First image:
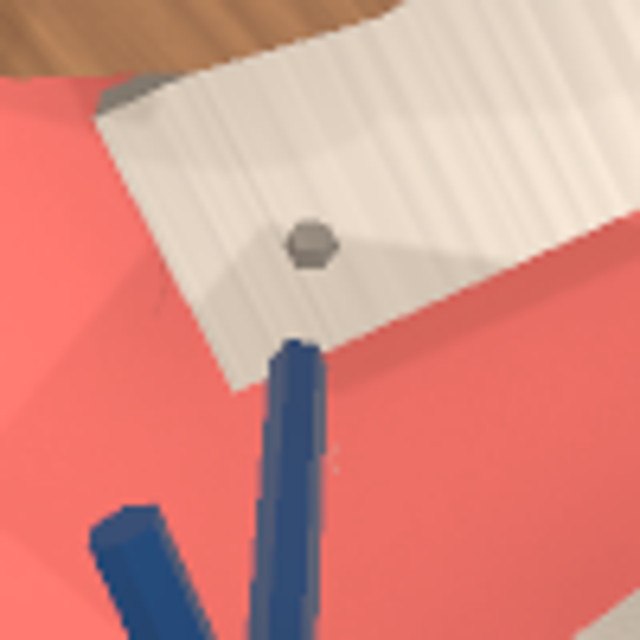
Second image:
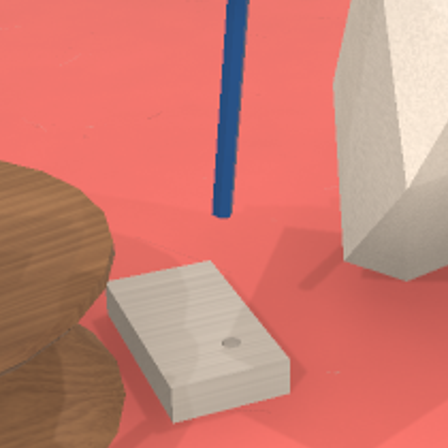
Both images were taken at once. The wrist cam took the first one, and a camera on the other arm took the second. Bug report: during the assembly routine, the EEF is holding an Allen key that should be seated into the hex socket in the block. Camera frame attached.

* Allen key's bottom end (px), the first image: (298, 362)
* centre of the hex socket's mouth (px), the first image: (311, 245)
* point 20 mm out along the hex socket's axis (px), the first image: (306, 351)
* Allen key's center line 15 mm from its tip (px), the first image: (291, 486)
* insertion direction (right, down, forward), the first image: [-0.01, -0.21, 0.98]
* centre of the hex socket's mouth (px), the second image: (231, 342)
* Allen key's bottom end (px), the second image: (221, 214)
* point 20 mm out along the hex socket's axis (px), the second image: (228, 238)
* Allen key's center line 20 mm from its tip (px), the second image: (230, 99)
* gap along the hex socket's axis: 24.4 mm
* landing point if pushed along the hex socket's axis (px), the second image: (226, 343)
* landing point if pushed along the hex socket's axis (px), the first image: (305, 232)
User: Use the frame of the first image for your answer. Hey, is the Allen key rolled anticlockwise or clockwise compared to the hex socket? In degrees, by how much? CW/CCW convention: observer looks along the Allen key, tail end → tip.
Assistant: Can't tell exactly from this view: probably between 10.0 degrees clockwise and 18.0 degrees anticlockwise. I'd look again from closer, or from another side.
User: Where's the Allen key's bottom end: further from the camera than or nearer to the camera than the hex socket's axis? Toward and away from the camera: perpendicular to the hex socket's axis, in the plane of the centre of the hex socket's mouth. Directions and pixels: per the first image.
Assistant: nearer
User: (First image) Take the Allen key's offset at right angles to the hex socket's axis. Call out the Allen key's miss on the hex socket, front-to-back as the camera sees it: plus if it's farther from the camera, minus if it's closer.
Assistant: -0.9 mm
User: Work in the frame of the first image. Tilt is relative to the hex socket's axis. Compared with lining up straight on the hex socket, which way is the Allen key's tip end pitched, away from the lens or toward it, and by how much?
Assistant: Toward the lens, 5.5°
